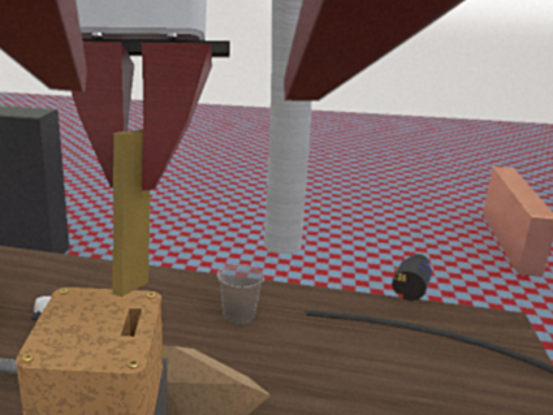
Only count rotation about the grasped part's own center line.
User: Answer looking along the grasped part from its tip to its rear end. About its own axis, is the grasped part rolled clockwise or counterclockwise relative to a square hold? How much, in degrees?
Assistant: counterclockwise, 25°
